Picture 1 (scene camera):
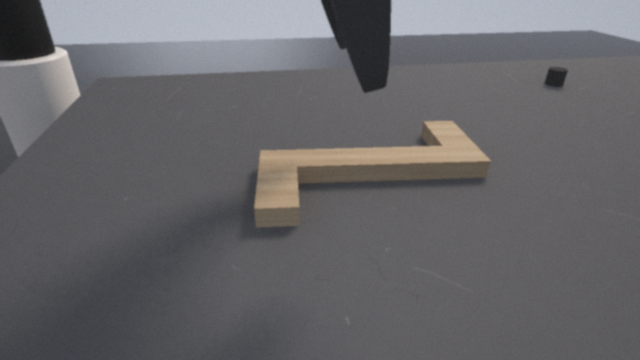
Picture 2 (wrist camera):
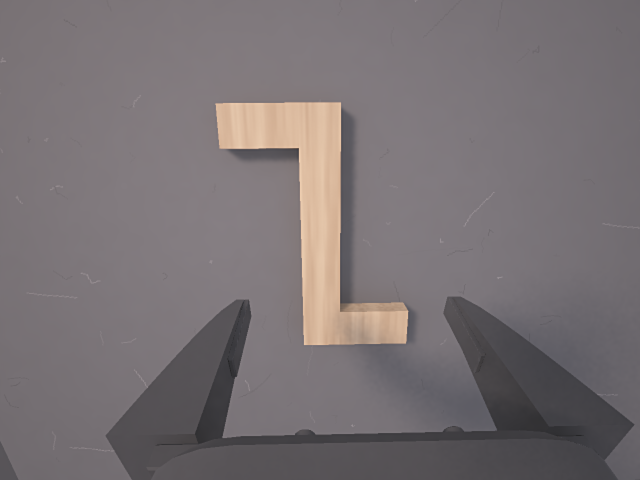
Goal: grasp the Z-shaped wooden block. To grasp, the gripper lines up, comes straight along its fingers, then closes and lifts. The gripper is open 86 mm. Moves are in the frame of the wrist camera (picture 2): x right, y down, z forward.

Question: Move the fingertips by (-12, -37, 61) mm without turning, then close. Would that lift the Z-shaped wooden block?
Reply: Yes

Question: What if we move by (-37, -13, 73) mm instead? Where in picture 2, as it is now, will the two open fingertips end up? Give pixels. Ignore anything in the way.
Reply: (218, 264) and (346, 263)

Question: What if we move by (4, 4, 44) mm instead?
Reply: (274, 298) and (422, 295)

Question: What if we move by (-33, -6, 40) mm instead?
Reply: (207, 281) and (359, 279)

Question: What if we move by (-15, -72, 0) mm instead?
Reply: (216, 144) and (410, 142)

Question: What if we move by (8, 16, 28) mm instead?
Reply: (276, 326) and (439, 323)

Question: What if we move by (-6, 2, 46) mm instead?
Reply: (256, 293) and (403, 291)

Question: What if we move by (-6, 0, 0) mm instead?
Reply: (236, 307) and (431, 304)

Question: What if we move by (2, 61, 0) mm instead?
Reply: (255, 446) and (449, 441)
